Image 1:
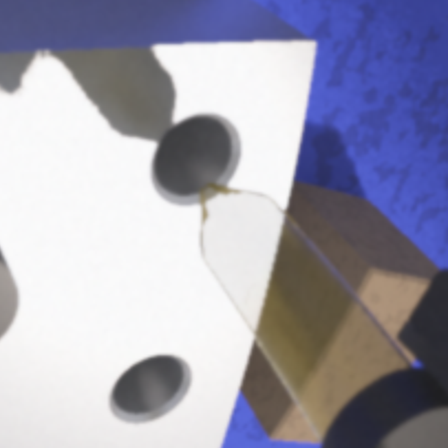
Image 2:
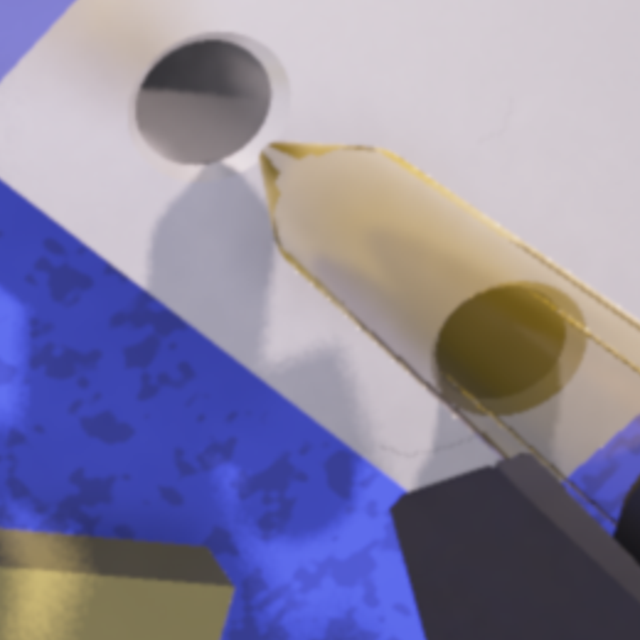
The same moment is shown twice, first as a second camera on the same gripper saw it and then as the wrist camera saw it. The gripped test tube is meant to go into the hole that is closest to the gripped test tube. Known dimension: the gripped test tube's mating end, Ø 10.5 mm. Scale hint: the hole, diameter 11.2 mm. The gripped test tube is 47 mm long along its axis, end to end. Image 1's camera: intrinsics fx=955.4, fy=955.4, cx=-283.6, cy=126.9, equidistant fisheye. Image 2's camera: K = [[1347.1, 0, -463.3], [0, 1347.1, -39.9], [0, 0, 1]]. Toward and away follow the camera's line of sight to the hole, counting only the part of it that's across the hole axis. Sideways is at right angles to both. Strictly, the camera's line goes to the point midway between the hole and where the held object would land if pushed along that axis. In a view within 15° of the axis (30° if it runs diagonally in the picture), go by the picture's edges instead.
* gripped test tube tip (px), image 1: [209, 192]
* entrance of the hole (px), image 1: [196, 160]
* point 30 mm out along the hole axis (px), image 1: [311, 295]
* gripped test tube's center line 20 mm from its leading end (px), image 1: [282, 287]
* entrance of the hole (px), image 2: [209, 108]
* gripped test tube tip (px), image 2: [275, 156]
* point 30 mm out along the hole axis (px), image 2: [442, 293]
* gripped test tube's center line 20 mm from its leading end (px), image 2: [446, 292]
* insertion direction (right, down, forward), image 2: [0.01, -0.27, 0.96]
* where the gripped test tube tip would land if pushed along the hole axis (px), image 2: [226, 118]
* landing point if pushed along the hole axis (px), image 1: [183, 163]
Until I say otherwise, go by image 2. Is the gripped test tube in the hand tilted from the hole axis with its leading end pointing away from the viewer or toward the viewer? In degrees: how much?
toward, 1°
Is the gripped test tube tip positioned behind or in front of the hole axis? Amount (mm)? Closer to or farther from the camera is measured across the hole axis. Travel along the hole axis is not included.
behind, 1.8 mm
